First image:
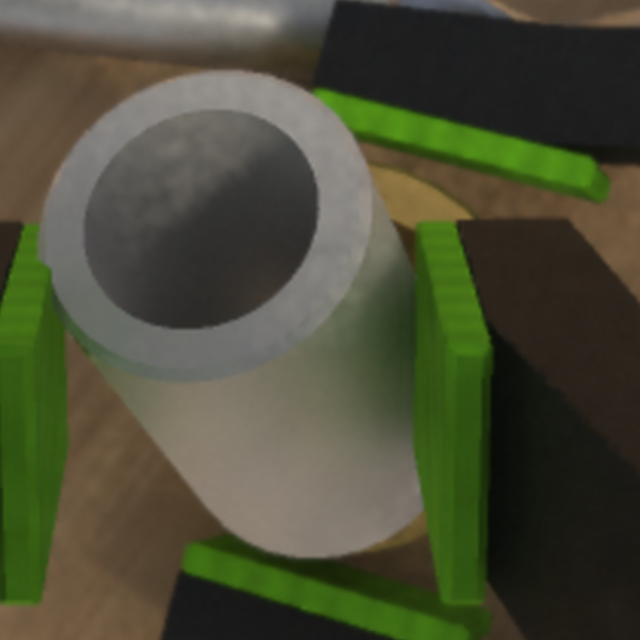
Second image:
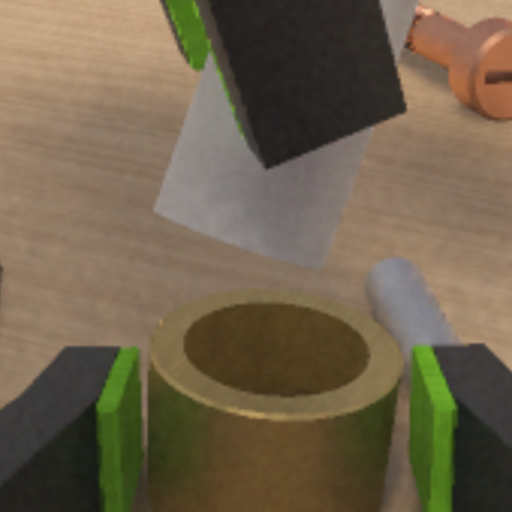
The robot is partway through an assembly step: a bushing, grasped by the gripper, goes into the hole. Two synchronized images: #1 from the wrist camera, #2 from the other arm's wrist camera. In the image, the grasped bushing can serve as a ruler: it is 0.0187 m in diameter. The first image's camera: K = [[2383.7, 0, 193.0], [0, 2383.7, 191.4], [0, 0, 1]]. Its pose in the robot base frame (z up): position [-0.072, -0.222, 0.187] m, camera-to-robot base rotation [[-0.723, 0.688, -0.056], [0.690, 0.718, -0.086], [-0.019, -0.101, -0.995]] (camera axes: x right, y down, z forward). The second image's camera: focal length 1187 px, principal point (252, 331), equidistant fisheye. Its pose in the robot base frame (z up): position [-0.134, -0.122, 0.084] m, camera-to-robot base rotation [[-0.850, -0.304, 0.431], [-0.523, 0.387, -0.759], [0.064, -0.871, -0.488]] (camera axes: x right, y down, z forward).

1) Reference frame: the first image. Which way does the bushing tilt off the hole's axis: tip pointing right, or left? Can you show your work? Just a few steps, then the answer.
Tip at (321, 419)
30 mm back along its center line: (201, 219)
If it were straight, that would be at (340, 415)
The difference has a component of 138.1 px left
At about 18.83 px/mm, that's 138.1 / 18.83 = 7.3 mm
Its tail end leans asin(7.3 / 30) = 14° that way, so its tip points right
Answer: Right
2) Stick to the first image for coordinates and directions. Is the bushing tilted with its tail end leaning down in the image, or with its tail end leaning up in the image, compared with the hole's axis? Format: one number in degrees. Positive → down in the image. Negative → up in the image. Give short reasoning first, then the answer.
Tip at (321, 419)
30 mm back along its center line: (201, 219)
If it were straight, that would be at (340, 415)
The difference has a component of 198.4 px up in the image
At about 18.83 px/mm, that's 198.4 / 18.83 = 10.5 mm
Its tail end leans asin(10.5 / 30) = 20° that way, so its tip points down in the image
Answer: -20
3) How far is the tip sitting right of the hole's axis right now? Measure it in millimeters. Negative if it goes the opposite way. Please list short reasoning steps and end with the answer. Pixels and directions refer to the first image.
Tip at (321, 419), hole at (339, 354)
Gap along the axis ≈ 12.4 mm
Pushed straight in, it lands at (315, 420)
Its miss has a component of 24.5 px left
Scale that way ≈ 14.28 px/mm
Offset = 24.5 / 14.28 = 1.7 mm
Answer: -1.7
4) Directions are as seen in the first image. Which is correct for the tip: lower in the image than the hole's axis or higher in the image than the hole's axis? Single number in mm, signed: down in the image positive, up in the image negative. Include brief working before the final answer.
Tip at (321, 419), hole at (339, 354)
Gap along the axis ≈ 12.4 mm
Pushed straight in, it lands at (315, 420)
Its miss has a component of 66.0 px down in the image
Scale that way ≈ 14.32 px/mm
Offset = 66.0 / 14.32 = 4.6 mm
Answer: 4.6
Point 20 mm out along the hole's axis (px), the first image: (353, 343)
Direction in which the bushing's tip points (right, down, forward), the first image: [0.26, 0.44, 0.86]
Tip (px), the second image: (238, 238)
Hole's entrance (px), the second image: (276, 346)
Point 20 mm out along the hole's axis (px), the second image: (291, 175)
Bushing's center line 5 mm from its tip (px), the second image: (254, 193)
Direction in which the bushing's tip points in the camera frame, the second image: [-0.33, 0.93, 0.15]
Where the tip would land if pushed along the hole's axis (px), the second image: (231, 341)
